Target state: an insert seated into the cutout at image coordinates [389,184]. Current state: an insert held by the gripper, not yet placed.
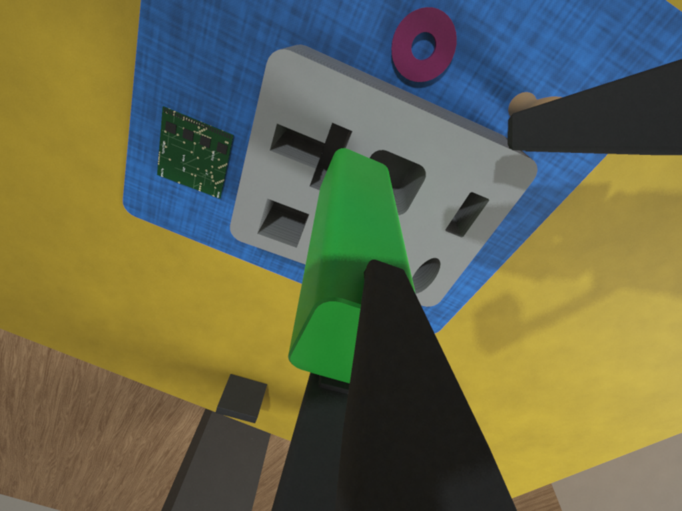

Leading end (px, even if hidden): [353, 181]
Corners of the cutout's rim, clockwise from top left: [374, 145], [430, 169], [402, 218], [351, 198]
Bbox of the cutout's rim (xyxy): [351, 145, 430, 218]
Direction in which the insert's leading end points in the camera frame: [0.03, -0.58, 0.81]
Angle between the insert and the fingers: 1°
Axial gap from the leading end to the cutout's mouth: 14.8 mm
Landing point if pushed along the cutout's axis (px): [354, 173]
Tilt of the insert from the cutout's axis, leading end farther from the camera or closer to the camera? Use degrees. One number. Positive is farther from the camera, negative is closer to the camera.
-1
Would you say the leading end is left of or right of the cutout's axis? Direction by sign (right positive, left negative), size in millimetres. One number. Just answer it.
-23.8
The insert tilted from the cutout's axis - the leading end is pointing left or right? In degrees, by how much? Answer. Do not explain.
Left, 3°
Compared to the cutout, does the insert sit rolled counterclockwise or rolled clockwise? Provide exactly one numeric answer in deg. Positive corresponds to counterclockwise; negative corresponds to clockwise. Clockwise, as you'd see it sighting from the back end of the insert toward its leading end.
-2
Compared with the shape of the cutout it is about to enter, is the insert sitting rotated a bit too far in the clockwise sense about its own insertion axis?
Yes
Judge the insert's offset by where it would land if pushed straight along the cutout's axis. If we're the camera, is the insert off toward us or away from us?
toward us
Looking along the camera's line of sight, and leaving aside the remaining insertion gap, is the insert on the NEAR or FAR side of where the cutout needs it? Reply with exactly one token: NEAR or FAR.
NEAR
